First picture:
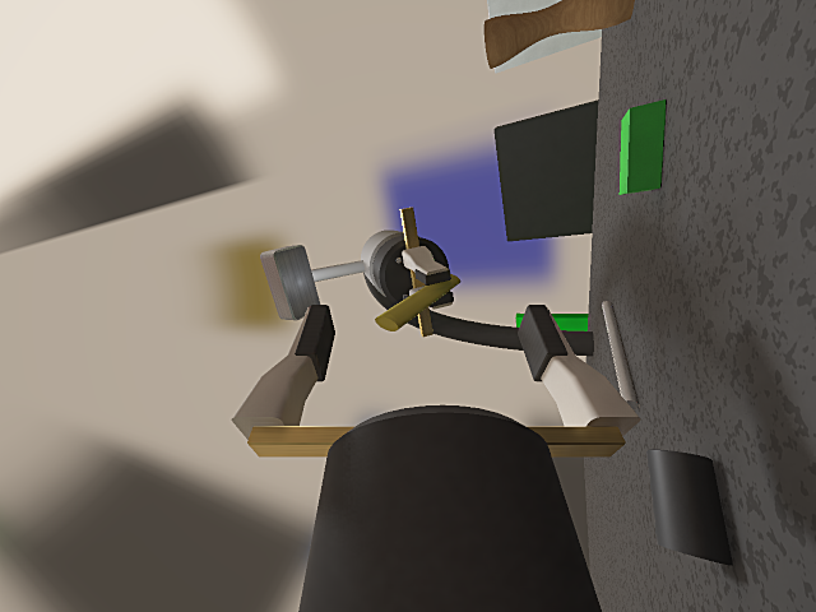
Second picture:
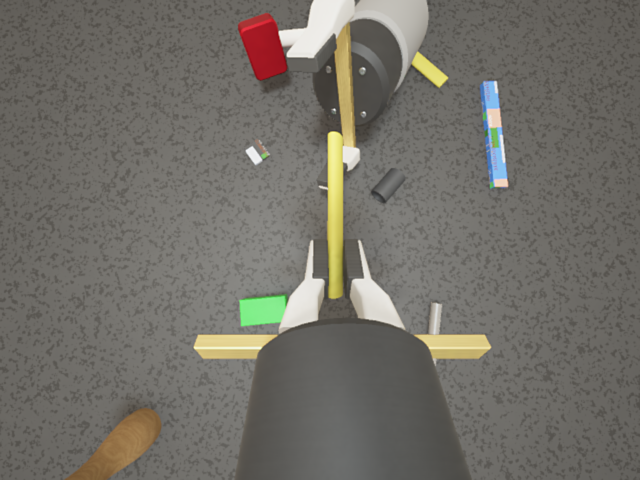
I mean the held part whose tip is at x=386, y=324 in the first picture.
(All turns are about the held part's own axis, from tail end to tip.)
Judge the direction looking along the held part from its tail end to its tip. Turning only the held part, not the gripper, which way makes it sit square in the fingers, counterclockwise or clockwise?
clockwise

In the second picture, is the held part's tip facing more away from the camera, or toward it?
away
